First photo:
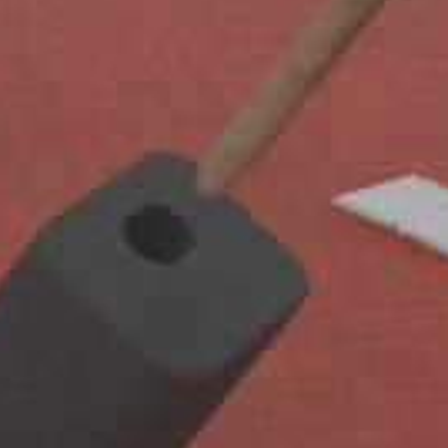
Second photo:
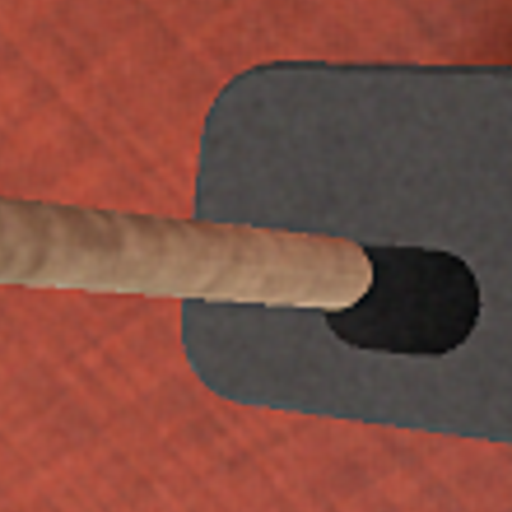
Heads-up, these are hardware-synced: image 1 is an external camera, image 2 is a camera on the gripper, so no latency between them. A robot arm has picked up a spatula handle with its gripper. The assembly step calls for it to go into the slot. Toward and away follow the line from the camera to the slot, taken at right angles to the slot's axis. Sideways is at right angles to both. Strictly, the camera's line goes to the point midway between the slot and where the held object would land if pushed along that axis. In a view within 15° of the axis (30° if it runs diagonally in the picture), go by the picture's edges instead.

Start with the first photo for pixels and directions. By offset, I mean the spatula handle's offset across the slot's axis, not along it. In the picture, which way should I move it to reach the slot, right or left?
left
